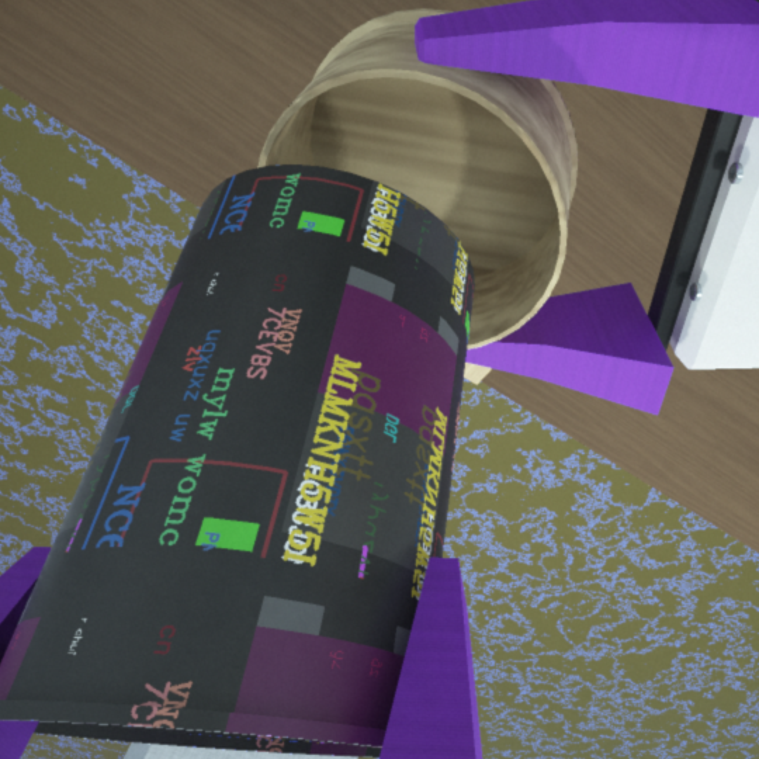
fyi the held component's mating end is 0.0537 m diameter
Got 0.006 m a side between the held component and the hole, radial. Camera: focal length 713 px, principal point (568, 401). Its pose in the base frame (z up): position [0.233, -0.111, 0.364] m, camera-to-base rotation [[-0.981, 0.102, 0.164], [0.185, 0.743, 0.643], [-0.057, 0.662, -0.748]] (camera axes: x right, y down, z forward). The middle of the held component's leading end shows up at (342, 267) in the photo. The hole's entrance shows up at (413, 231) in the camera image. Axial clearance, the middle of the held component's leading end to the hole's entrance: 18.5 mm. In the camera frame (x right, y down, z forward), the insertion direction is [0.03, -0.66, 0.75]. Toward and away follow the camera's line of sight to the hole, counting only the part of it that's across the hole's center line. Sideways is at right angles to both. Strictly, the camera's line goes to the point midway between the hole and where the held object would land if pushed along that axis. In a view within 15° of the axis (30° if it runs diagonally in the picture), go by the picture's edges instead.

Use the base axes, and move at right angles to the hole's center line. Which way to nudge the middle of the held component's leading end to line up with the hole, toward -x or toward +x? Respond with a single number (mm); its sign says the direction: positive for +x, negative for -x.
-10.1
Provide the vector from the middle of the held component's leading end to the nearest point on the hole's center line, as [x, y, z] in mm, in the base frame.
[-10.1, 3.7, -0.2]
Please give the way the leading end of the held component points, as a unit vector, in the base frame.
[-0.06, -0.33, -0.94]
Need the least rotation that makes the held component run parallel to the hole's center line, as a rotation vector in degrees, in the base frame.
[19, -5, 0]
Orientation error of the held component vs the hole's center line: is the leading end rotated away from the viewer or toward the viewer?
Toward
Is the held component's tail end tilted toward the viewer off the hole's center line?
No
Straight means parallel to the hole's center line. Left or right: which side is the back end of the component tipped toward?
Right
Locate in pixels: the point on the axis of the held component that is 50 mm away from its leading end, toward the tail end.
(281, 499)
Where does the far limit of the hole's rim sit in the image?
(363, 333)
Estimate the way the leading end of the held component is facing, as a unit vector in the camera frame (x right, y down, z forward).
[0.05, -0.87, 0.49]
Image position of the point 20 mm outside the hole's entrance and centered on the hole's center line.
(394, 279)
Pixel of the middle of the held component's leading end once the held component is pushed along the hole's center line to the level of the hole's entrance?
(364, 223)
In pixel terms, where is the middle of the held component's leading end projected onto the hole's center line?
(395, 275)
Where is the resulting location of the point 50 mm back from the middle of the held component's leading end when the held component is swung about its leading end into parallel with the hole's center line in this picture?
(251, 440)
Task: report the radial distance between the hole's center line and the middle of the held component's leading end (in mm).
10.8 mm
